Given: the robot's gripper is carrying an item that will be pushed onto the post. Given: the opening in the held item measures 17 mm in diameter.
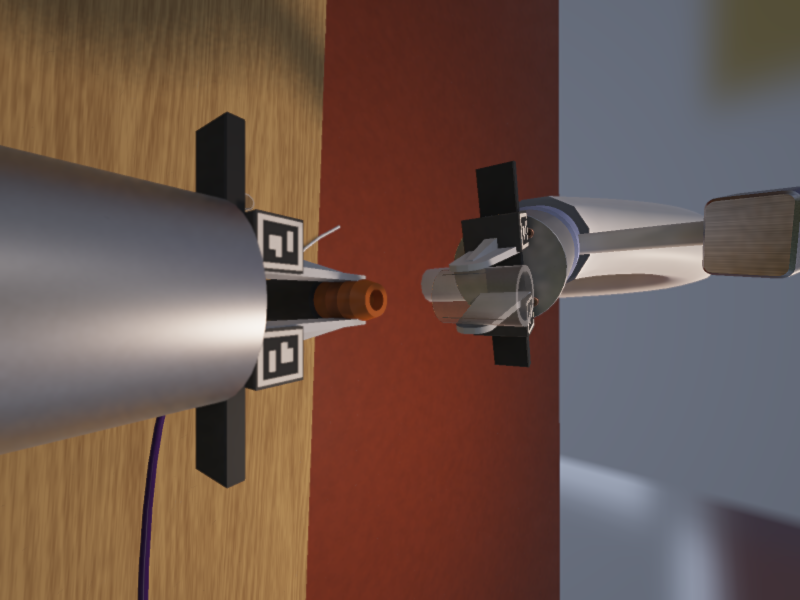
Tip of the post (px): [376, 299]
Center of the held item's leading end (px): [444, 296]
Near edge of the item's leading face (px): [431, 296]
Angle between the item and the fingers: 96°
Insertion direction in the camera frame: [-0.81, 0.00, 0.59]
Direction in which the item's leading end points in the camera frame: [-0.81, 0.00, 0.59]
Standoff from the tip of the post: 20 mm
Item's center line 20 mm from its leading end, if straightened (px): [494, 295]

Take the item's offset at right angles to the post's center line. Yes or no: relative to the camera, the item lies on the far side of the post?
Yes

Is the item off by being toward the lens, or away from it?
Away from the lens, 18 mm.

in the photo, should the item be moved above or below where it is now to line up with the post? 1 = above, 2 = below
2

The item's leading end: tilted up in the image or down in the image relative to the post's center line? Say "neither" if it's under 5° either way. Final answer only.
neither
